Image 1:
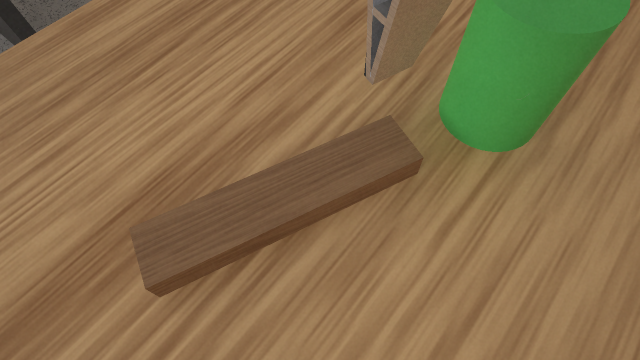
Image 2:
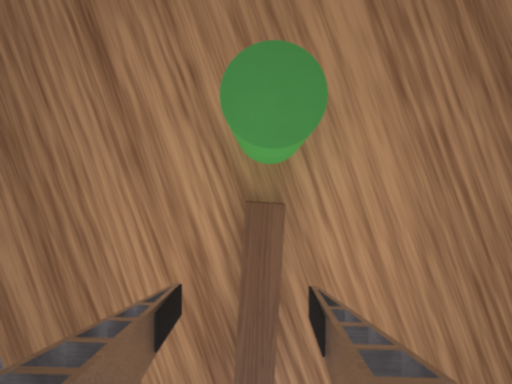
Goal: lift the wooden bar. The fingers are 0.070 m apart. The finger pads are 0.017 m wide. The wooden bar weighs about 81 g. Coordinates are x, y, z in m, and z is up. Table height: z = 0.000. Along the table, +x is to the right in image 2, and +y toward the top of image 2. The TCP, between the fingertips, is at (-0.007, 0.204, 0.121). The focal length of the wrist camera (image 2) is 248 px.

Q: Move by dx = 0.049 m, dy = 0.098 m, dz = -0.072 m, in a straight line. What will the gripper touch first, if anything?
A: The cylinder
